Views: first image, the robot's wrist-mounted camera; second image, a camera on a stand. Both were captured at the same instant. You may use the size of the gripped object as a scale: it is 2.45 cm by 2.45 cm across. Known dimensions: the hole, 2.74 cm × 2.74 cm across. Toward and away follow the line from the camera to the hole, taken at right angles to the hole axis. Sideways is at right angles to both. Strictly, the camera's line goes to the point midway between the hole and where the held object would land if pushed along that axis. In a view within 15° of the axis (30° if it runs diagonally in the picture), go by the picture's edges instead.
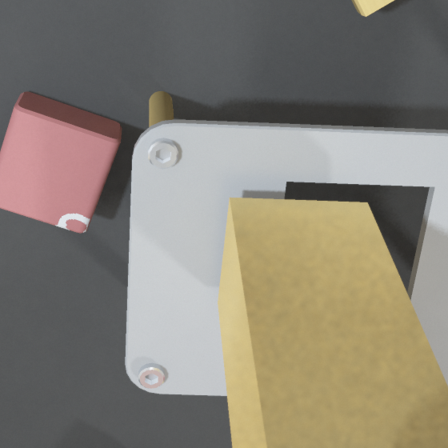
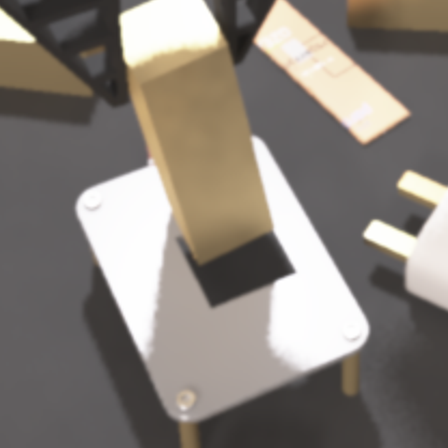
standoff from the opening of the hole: 4 mm

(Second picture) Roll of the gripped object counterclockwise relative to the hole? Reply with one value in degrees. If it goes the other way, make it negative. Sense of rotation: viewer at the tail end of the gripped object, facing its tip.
0
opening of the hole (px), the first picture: [349, 249]
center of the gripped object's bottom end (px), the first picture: [289, 254]
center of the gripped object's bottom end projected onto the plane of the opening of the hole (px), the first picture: [285, 244]

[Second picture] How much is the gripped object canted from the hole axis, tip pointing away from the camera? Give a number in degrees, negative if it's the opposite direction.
2

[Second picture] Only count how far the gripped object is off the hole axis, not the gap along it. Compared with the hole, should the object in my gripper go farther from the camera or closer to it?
It should go closer to the camera.

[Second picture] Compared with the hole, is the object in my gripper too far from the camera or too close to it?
It's too far from the camera.

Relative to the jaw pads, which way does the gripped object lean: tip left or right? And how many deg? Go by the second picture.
right, 8°
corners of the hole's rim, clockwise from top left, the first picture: [286, 181], [435, 187], [408, 312], [270, 307]
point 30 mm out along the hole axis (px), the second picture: [232, 190]
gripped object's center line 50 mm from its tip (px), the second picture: [189, 111]
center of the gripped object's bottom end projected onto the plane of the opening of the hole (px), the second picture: [221, 223]
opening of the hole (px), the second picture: [236, 255]
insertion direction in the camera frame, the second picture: [-0.02, 0.75, 0.66]
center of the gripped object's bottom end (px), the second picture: [221, 216]
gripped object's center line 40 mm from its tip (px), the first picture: [333, 434]
